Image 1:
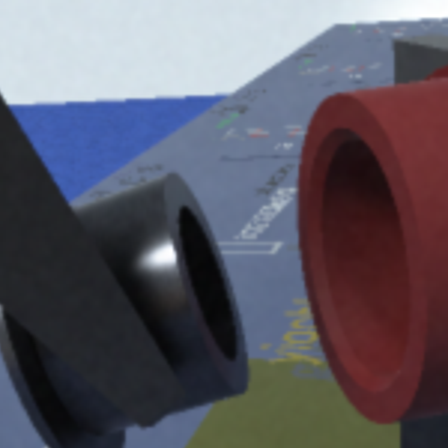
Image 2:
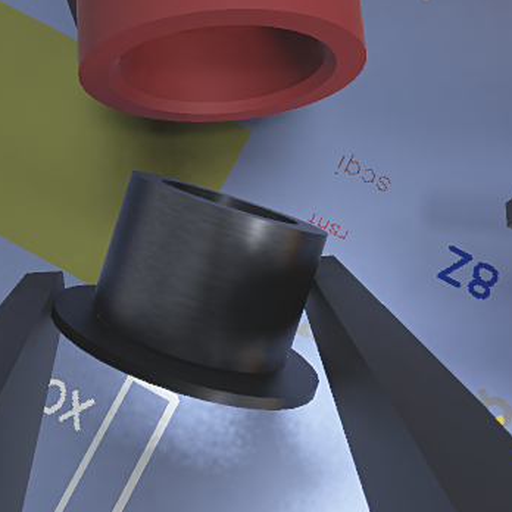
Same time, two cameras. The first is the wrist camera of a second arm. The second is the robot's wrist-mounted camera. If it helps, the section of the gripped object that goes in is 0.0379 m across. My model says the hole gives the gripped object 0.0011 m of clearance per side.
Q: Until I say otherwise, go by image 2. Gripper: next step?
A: Tilt the gripped object's tail end 22° right and 16° towards the camera, pivoting on its leading end. Then slide it straight in.

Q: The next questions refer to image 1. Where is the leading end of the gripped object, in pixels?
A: (209, 283)

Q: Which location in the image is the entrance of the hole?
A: (353, 261)

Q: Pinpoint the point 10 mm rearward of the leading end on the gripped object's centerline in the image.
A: (152, 301)

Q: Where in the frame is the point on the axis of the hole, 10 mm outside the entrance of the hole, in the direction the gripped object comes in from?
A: (296, 270)

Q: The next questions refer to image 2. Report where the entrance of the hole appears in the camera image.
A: (222, 76)

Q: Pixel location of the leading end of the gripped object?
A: (230, 201)

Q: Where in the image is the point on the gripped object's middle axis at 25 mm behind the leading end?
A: (189, 328)

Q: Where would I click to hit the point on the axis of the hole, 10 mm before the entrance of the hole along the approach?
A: (225, 125)

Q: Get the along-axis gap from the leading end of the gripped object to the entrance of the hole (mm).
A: 25 mm

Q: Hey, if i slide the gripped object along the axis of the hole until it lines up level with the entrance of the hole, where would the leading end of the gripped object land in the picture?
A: (221, 76)

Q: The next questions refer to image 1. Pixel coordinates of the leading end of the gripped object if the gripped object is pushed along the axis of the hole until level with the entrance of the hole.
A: (353, 259)
